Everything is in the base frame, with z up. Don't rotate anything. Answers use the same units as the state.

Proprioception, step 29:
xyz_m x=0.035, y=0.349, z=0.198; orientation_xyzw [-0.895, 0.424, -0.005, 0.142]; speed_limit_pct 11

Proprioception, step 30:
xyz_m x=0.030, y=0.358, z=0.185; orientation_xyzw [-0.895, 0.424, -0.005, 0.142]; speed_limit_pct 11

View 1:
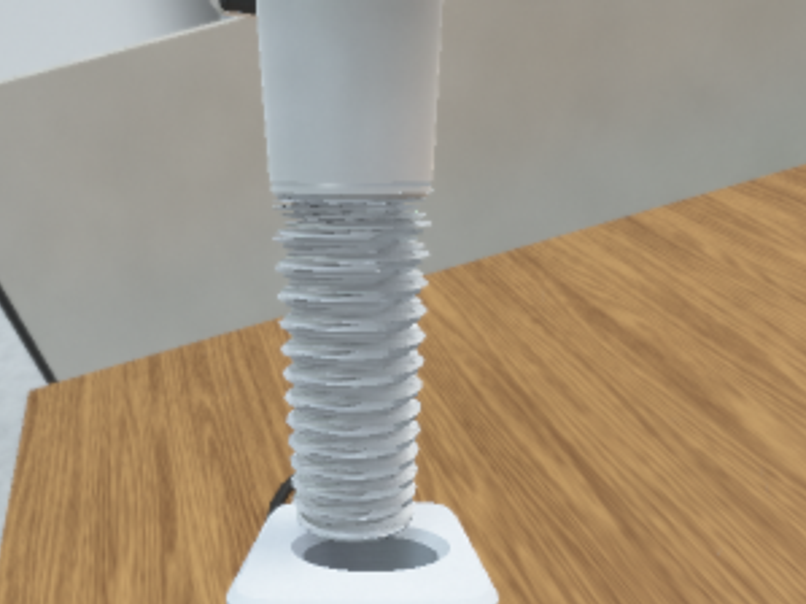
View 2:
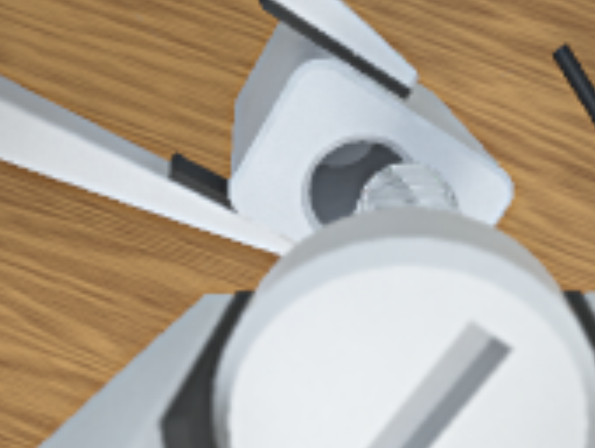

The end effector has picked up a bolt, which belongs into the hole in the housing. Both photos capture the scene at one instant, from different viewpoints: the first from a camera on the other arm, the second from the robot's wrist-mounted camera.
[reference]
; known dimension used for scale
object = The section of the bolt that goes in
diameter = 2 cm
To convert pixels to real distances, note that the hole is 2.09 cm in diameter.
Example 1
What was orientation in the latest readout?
[-0.895, 0.424, -0.005, 0.142]
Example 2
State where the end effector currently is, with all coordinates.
x=0.030, y=0.358, z=0.185
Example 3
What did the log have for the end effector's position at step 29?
x=0.035, y=0.349, z=0.198
